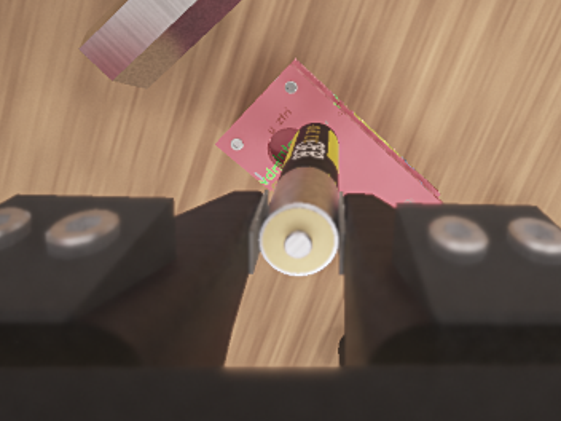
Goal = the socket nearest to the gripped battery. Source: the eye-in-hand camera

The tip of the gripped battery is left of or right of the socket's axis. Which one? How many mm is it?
right, 7.7 mm

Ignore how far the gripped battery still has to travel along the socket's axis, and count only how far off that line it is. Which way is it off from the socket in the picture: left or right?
Right

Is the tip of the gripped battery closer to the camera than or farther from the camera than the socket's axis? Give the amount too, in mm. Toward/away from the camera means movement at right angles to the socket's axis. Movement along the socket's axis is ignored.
closer, 8.3 mm

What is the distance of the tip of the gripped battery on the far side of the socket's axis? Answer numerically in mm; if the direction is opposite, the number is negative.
-8.3

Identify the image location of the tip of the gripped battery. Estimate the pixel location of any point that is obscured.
(315, 144)

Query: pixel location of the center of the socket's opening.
(290, 149)

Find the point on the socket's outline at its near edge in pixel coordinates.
(295, 128)

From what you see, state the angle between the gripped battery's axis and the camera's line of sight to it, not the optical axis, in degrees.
20 degrees

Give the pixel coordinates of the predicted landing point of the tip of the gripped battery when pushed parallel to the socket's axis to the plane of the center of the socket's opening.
(317, 132)

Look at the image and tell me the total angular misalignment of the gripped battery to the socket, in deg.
0 degrees
